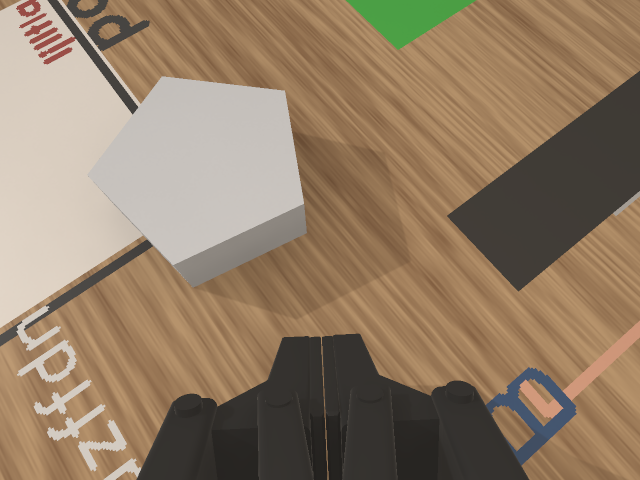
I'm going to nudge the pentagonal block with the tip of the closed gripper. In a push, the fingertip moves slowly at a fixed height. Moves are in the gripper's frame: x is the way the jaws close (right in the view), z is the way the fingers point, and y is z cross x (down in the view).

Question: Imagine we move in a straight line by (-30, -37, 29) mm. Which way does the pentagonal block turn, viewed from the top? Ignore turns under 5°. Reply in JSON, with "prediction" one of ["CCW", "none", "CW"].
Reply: {"prediction": "CW"}
